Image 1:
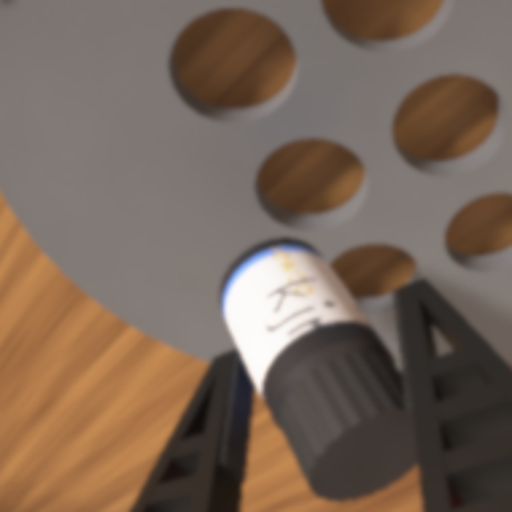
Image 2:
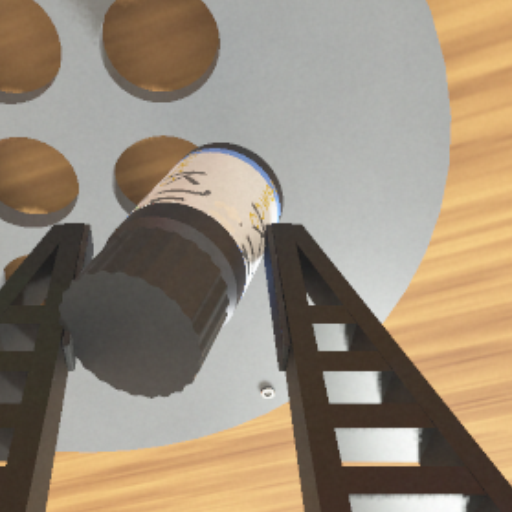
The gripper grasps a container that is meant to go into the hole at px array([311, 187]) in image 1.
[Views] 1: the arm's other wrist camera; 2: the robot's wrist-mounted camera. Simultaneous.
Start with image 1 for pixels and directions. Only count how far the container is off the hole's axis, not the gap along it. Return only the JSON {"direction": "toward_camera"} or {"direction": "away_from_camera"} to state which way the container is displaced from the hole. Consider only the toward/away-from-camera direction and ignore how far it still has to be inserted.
{"direction": "away_from_camera"}
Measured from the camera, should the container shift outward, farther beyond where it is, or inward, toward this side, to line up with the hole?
Inward
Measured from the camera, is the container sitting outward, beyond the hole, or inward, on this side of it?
Outward
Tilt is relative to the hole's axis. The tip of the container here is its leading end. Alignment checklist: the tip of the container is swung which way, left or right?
left
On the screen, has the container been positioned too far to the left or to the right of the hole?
It has been positioned too far to the left.
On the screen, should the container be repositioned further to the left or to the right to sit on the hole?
It should be repositioned further to the right.
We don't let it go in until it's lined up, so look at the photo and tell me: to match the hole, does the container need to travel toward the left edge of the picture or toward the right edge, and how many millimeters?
Toward the right edge, 8.4 mm
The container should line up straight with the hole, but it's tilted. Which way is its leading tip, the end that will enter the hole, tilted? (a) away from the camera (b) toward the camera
a
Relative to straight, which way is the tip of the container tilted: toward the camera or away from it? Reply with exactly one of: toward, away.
away
